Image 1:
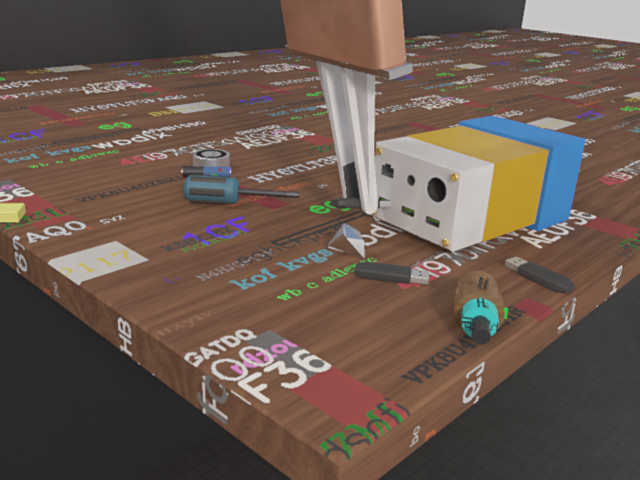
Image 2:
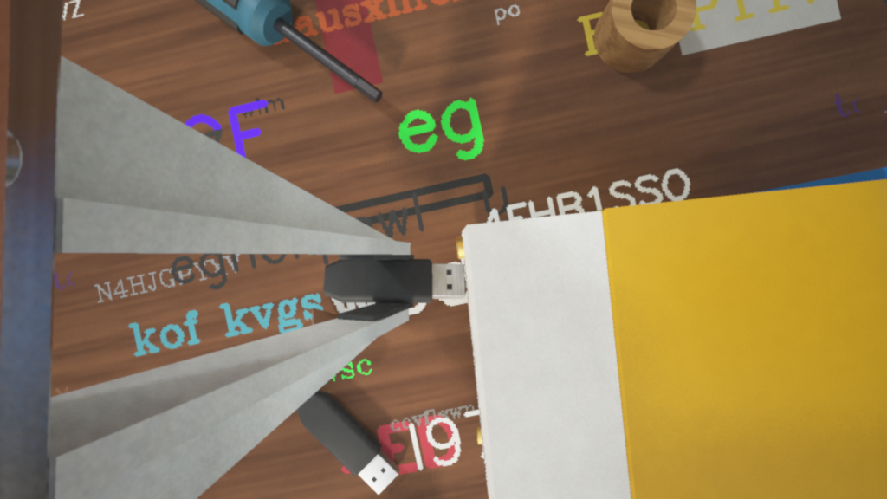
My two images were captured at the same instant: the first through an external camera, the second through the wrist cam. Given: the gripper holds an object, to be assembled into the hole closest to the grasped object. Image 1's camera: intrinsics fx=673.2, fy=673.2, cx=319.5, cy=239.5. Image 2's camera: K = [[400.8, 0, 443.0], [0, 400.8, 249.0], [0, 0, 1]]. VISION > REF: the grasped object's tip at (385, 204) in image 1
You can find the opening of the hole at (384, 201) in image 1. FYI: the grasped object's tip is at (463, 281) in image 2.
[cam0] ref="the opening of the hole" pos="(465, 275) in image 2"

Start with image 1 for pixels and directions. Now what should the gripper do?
Swing the object's back end 12.2° down in the image, pivoting on its tip. Twist it 18.5° clockwise, as seen from its back end. Shift the object 1.9 mm up in the image and 1.5 mm farther from the camera. Then slide it straight in.
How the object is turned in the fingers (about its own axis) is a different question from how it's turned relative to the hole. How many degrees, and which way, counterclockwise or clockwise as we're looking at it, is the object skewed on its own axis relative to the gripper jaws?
18.3 degrees counterclockwise
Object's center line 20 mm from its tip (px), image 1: (365, 203)
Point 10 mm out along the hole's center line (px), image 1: (375, 204)
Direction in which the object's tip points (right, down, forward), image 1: [0.82, -0.01, 0.58]
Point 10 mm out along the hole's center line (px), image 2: (438, 278)
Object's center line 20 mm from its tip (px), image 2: (408, 280)
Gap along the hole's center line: 0.8 mm
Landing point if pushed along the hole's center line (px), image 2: (466, 281)
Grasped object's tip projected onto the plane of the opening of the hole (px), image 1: (386, 203)
